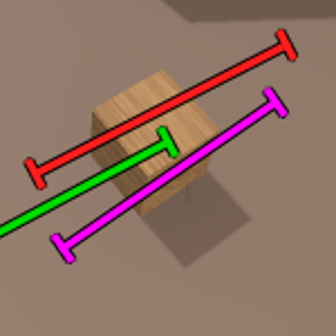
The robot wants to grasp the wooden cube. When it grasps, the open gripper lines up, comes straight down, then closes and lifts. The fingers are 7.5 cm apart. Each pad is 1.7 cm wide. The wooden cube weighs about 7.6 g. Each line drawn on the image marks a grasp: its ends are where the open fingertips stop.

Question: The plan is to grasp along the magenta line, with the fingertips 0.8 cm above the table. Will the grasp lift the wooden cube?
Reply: Yes
